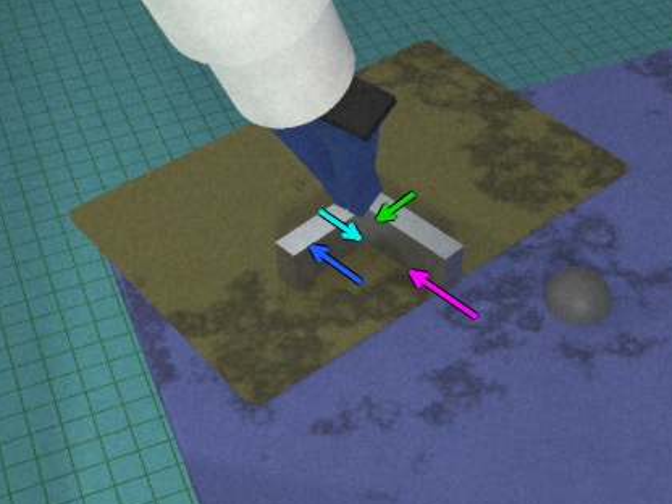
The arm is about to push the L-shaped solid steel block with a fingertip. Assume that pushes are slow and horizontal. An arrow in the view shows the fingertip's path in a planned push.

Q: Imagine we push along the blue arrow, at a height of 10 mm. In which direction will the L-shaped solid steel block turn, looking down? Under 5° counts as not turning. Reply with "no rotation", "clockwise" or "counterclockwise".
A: clockwise
